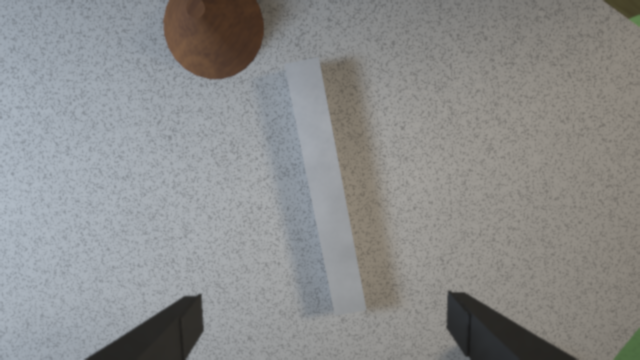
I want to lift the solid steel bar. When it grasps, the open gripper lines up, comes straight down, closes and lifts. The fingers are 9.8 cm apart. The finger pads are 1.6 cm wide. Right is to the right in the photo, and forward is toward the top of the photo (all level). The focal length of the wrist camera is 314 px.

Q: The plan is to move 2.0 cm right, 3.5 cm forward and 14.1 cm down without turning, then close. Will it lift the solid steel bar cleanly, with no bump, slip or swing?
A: Yes
